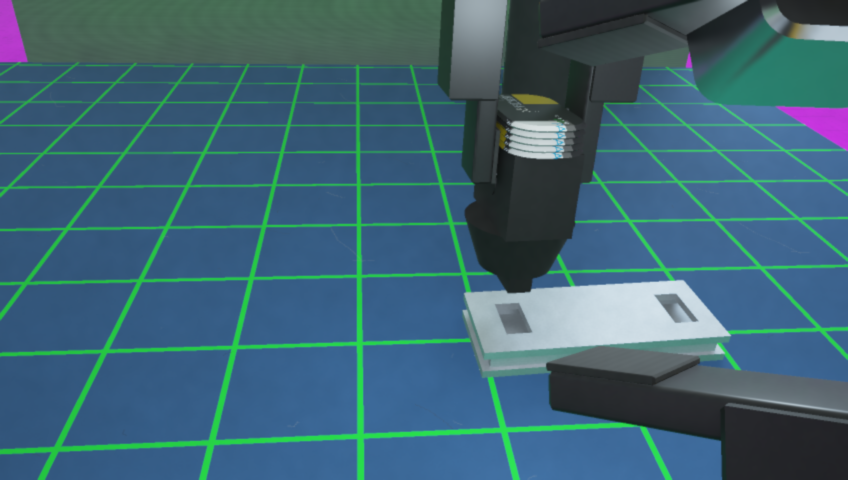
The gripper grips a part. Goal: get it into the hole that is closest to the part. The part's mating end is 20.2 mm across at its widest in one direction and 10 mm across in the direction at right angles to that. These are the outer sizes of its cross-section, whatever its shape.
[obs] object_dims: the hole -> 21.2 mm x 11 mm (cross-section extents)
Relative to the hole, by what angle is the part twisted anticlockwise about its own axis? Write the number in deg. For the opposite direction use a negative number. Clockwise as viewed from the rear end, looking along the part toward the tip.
3
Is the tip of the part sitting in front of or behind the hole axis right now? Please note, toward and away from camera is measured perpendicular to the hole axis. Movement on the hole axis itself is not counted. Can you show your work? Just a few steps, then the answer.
Tip at (511, 281), hole at (513, 317)
Gap along the axis ≈ 13.7 mm
Pushed straight in, it lands at (508, 308)
Its miss has a component of 9.2 px away from the viewer
Scale that way ≈ 1.37 px/mm
Offset = 9.2 / 1.37 = 6.7 mm
Final answer: Behind
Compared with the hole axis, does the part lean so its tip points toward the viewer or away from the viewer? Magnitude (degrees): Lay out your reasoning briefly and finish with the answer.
Tip at (511, 281)
50 mm back along its center line: (524, 169)
If it were straight, that would be at (524, 174)
The difference has a component of 4.8 px away from the viewer
At about 1.04 px/mm, that's 4.8 / 1.04 = 4.6 mm
Its rear end leans asin(4.6 / 50) = 5° that way, so its tip points toward the viewer
Final answer: 5 deg toward
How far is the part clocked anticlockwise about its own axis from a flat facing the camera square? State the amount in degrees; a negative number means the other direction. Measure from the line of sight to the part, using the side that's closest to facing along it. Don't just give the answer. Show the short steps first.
Across its tip, its midline runs from (500, 282) to (522, 281)
Square to the camera, that would run from (500, 280) to (522, 283)
So it's rolled about 21° anticlockwise
Final answer: 21
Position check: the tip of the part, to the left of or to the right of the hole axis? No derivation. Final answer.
Left
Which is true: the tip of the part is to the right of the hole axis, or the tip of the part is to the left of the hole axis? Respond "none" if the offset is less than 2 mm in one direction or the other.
Left
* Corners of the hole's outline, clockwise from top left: (494, 304), (519, 302), (532, 332), (506, 334)
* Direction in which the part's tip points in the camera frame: [-0.05, 0.90, 0.42]
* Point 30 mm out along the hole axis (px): (520, 257)
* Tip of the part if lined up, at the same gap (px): (516, 291)
